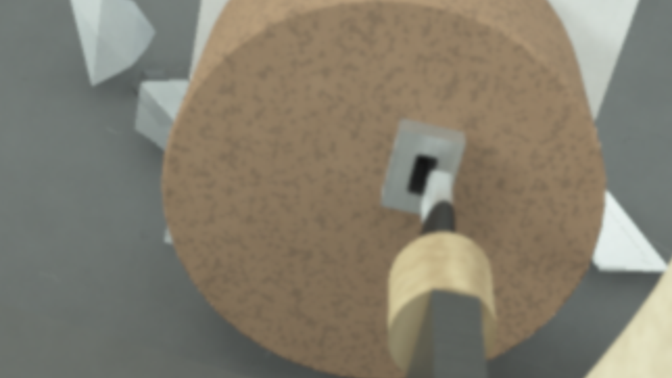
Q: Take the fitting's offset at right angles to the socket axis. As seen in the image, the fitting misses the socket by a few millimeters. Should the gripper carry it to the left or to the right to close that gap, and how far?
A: To the left, 2.4 mm
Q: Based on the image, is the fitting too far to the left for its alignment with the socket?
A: No
